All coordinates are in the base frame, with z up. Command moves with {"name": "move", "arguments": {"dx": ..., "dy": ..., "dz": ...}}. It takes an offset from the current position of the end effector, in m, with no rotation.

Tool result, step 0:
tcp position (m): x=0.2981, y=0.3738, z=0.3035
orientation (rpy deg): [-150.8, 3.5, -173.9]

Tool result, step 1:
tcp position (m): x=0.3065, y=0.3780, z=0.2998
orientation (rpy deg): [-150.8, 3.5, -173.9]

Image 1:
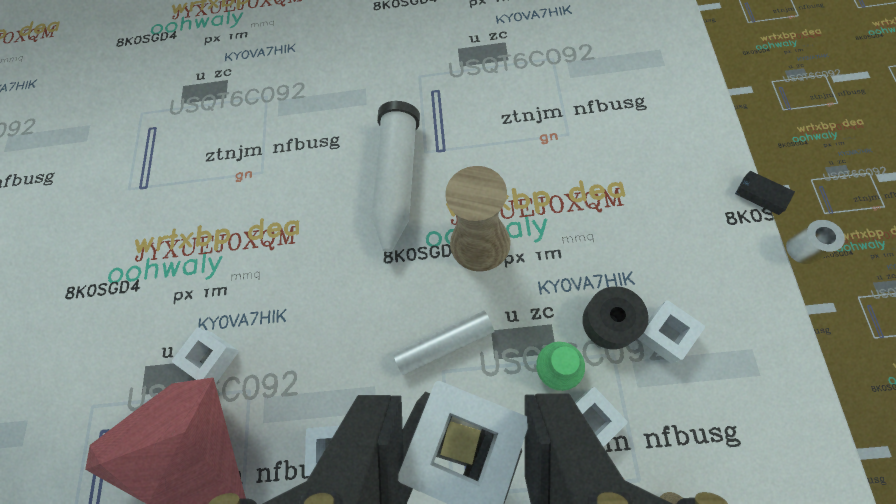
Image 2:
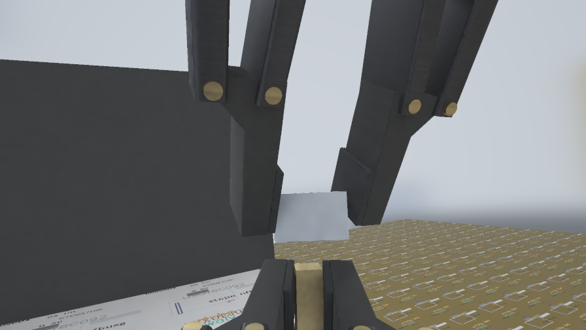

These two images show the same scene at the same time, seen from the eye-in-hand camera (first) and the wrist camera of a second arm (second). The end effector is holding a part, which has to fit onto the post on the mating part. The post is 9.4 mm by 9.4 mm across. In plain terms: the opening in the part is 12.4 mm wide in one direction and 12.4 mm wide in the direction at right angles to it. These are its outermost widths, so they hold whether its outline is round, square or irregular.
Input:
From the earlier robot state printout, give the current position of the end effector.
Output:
x=0.3065, y=0.3780, z=0.2998
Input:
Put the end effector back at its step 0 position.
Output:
{"name": "move", "arguments": {"dx": -0.0084, "dy": -0.0042, "dz": 0.0037}}
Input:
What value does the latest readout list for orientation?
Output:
[-150.8, 3.5, -173.9]
